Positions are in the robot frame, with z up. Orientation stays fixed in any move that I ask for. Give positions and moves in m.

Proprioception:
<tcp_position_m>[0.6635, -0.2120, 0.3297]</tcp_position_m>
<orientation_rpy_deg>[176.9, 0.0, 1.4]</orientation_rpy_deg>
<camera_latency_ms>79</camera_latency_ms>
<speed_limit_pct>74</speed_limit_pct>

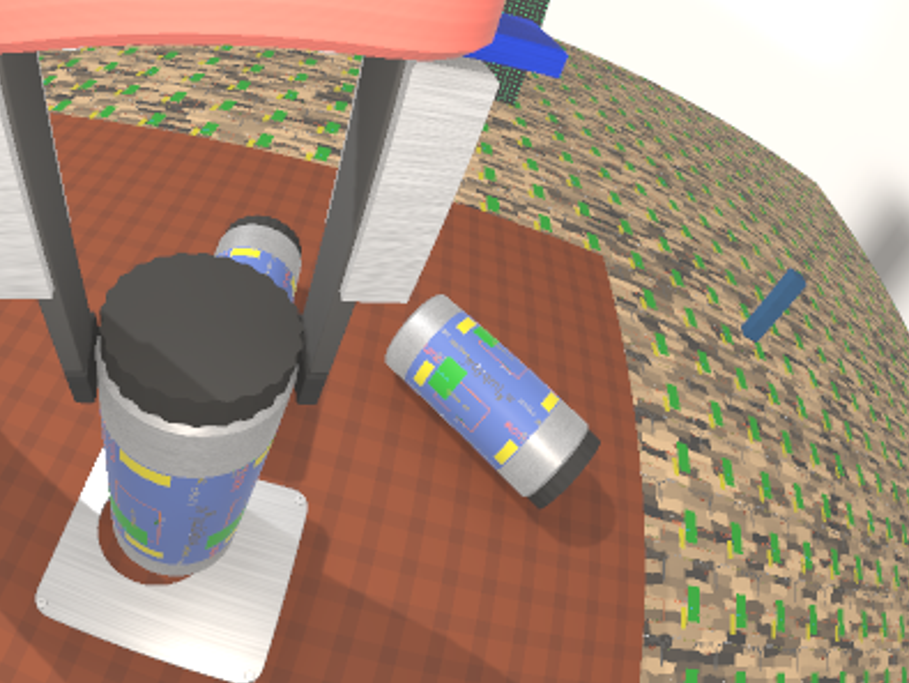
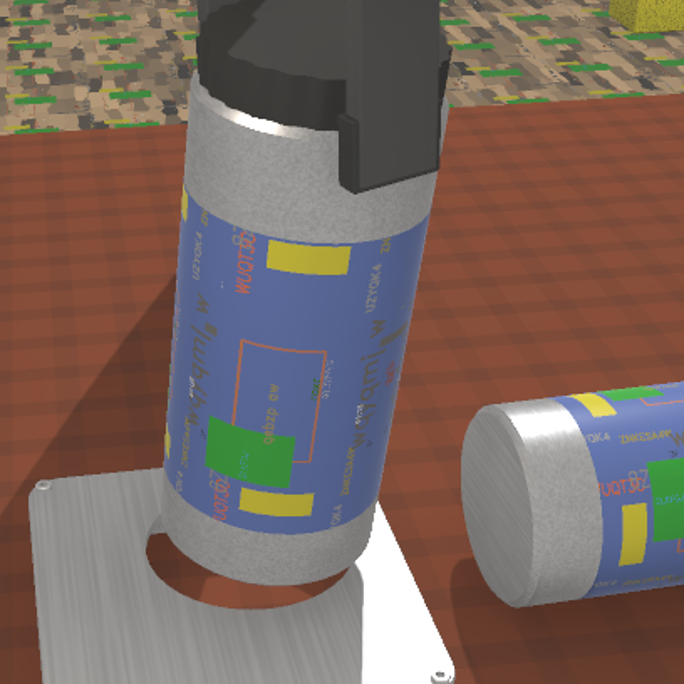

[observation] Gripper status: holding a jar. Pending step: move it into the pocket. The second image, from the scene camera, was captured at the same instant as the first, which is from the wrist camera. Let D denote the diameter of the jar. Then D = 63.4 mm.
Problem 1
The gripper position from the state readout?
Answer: [0.6635, -0.2120, 0.3297]
